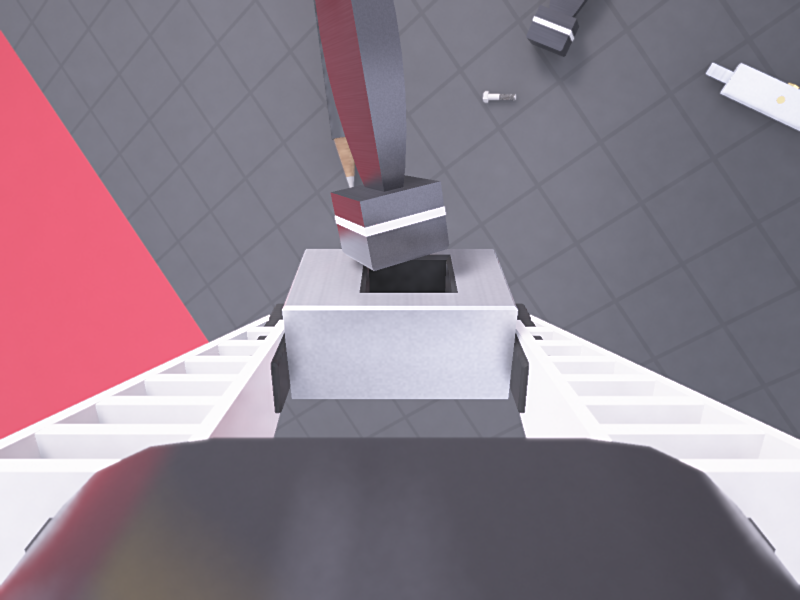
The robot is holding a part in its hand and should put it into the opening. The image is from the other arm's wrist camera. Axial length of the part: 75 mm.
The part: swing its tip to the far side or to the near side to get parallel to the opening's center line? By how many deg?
far side, 6°
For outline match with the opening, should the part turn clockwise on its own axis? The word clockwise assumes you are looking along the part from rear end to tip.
yes
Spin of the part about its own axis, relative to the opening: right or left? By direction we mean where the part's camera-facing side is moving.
right
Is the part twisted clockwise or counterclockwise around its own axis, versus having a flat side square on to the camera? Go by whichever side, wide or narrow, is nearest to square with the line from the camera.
counterclockwise
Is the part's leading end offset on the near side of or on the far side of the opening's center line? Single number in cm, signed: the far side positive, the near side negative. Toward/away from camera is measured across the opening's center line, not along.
0.00
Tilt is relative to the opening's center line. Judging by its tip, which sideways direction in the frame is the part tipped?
Right
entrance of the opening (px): [408, 272]
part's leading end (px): [394, 252]
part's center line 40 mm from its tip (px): [361, 61]
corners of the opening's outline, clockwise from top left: [368, 256], [446, 256], [453, 290], [364, 290]
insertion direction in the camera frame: [0.00, 0.89, 0.46]
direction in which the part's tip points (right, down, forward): [0.16, 0.92, 0.36]
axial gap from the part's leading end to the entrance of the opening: 0.50 cm
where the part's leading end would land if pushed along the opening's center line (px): [394, 272]
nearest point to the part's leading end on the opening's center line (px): [408, 251]
